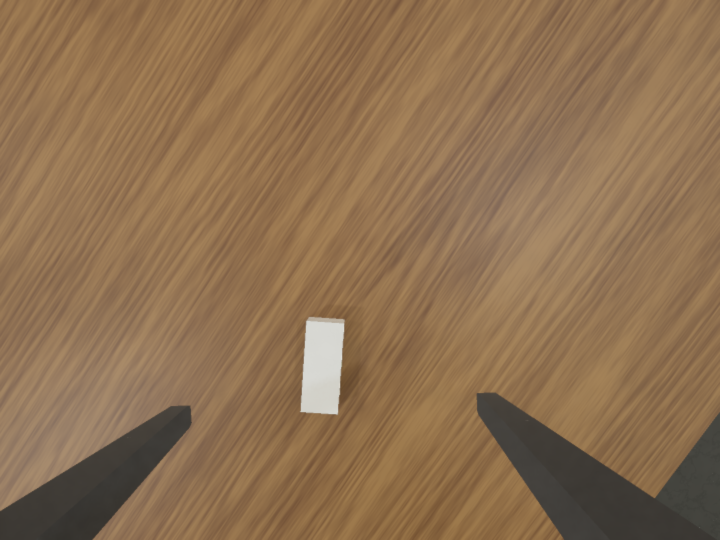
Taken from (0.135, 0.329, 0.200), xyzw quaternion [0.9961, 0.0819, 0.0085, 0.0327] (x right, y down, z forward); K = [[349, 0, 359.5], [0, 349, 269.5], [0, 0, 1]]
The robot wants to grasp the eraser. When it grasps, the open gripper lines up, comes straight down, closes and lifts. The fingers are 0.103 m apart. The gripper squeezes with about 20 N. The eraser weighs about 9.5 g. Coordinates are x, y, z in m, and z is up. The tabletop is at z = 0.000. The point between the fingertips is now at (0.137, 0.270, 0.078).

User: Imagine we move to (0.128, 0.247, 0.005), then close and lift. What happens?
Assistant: It's held firmly, and lifts cleanly.
